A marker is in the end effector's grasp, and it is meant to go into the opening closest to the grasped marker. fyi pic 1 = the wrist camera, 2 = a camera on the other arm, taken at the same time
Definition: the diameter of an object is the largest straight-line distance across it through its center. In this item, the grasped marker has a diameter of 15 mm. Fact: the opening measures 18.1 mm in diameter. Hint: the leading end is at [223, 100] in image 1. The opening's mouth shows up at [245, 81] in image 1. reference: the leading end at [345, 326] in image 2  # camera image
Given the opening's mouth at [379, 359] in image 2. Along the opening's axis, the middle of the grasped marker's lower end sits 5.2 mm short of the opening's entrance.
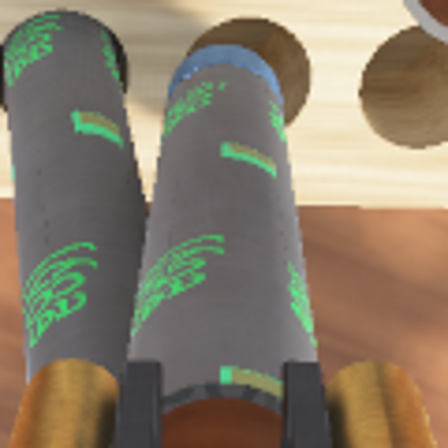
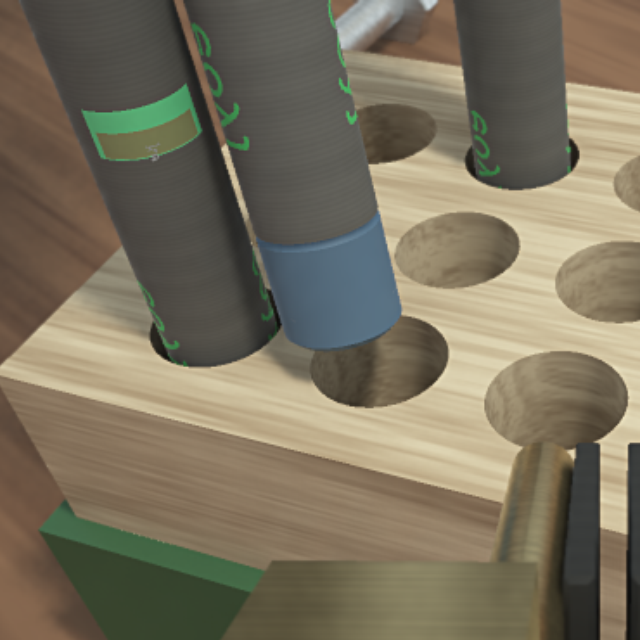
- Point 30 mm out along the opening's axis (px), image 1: [280, 176]
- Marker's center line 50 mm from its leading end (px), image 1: [223, 196]
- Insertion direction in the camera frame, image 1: [-0.11, -0.55, 0.83]
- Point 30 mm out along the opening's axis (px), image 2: [331, 156]
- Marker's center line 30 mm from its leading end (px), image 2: [281, 87]
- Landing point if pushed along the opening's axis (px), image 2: [353, 356]
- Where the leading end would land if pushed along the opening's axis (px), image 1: [218, 85]
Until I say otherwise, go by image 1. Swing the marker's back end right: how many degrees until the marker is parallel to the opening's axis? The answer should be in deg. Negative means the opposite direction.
4
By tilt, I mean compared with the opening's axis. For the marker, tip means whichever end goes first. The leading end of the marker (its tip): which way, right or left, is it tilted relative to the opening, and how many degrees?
Right, 4°
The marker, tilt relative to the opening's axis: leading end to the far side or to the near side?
Far side
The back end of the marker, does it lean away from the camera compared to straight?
No
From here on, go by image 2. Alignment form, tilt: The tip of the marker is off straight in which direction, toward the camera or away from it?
The tip is off straight by 13° toward the camera.
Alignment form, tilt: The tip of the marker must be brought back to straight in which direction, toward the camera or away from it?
The tip must be brought back 13° away from the camera.
